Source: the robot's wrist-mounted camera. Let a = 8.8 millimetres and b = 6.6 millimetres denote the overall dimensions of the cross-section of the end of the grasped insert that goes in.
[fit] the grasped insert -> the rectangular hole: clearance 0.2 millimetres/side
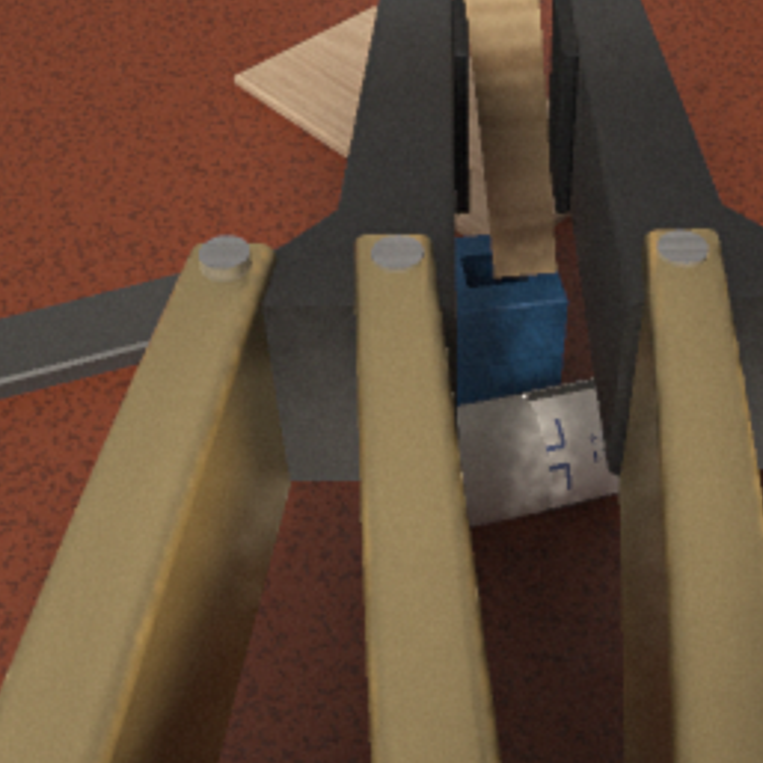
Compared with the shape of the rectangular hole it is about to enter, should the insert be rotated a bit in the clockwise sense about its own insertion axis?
No

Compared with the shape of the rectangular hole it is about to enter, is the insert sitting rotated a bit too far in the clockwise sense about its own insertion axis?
Yes

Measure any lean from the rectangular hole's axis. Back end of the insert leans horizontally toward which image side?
Left

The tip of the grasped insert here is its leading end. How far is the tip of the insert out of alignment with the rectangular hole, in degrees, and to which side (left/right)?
6 degrees, right

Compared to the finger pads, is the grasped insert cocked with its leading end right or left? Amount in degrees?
Right, 5°

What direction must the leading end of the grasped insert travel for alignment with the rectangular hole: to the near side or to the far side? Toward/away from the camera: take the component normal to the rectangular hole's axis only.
Far side
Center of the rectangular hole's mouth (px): (494, 268)
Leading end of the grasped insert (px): (524, 259)
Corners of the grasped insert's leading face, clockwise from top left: (493, 246), (553, 241), (556, 272), (494, 277)
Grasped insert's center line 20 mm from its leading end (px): (515, 150)
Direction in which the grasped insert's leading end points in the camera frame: [0.09, 0.81, 0.58]
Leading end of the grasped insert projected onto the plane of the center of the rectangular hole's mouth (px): (523, 276)
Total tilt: 6°
